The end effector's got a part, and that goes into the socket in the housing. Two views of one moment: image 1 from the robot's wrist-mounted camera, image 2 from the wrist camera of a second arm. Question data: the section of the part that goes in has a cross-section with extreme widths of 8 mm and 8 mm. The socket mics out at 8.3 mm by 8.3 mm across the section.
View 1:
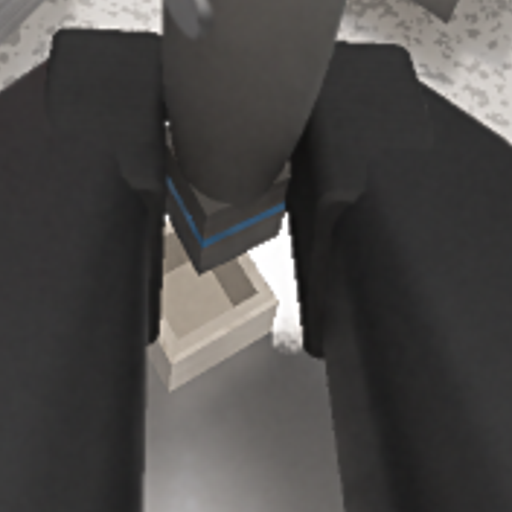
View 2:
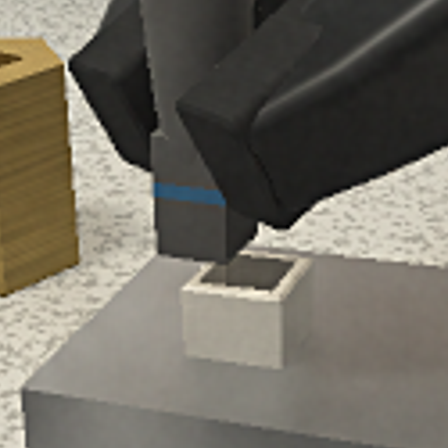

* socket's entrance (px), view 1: (193, 273)
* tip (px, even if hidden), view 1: (216, 216)
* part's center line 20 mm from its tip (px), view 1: (232, 110)
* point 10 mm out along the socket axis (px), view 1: (199, 229)
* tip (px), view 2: (207, 246)
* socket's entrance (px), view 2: (248, 271)
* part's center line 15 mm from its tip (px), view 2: (201, 109)
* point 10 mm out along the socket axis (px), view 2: (245, 183)
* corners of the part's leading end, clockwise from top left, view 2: (159, 255), (189, 228), (255, 237), (225, 265)
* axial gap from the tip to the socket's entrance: 3.4 mm
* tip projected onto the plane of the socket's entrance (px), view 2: (208, 276)
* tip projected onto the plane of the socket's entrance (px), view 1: (213, 231)

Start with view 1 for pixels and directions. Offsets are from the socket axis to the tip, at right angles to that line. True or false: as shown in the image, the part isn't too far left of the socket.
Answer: True

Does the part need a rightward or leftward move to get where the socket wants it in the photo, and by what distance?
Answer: Leftward, 1.3 mm

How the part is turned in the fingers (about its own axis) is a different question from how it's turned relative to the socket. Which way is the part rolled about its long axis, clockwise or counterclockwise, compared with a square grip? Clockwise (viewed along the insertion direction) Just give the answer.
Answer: counterclockwise

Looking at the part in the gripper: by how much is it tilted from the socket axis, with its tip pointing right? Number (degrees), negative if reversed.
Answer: 0

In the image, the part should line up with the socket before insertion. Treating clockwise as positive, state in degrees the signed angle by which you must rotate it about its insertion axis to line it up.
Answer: -3°

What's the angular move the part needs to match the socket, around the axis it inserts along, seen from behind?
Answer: 3 degrees counterclockwise

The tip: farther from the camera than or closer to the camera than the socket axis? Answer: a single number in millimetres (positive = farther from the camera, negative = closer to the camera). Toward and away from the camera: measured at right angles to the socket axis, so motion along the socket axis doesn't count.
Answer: +4.1

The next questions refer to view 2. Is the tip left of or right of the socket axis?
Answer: left

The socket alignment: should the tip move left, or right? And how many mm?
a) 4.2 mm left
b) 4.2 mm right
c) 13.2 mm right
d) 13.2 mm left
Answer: b
